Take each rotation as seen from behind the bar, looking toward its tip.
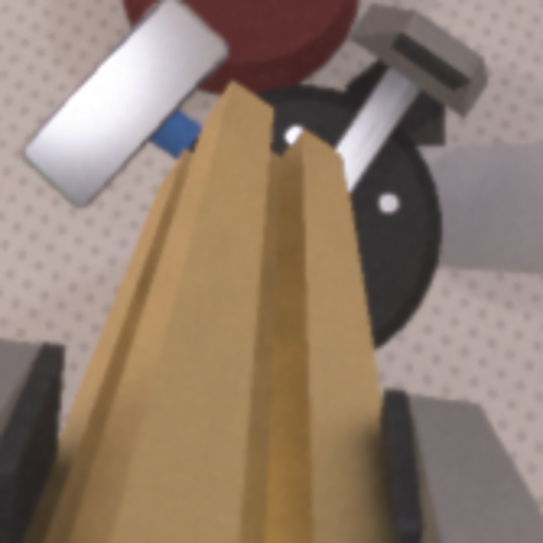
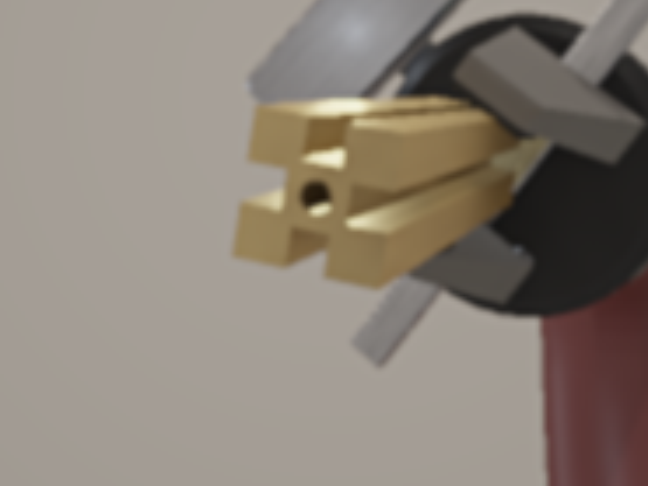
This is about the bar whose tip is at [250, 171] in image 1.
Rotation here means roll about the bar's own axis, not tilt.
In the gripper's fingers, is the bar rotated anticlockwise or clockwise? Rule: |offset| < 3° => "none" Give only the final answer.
Clockwise

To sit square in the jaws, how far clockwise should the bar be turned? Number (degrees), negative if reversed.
-27.4
